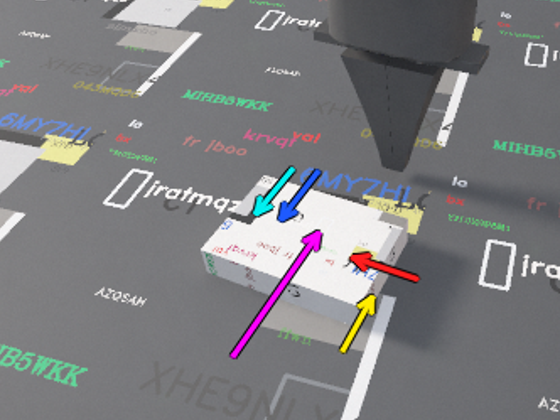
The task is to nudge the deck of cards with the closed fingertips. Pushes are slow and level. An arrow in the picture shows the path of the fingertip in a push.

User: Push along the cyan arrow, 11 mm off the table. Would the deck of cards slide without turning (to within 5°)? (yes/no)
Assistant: no
